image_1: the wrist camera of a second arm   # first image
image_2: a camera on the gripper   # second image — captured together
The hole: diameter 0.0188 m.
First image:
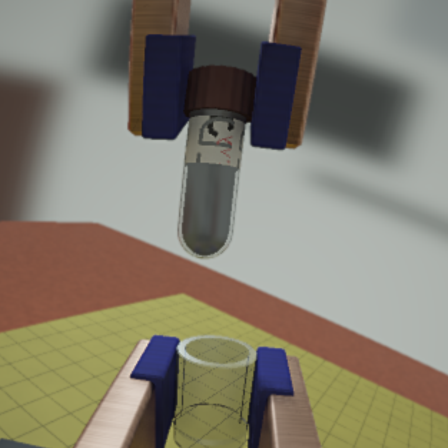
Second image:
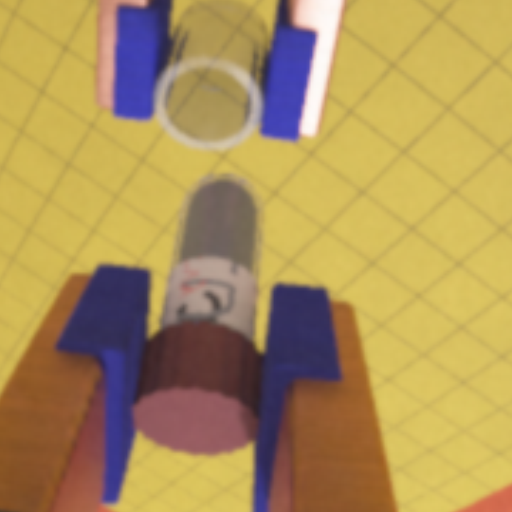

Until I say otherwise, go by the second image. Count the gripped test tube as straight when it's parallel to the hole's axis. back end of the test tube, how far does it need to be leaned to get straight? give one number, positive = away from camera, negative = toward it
-4°
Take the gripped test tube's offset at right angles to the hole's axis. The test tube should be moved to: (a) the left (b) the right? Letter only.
a
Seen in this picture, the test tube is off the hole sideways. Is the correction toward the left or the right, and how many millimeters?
Toward the left, 6.5 mm
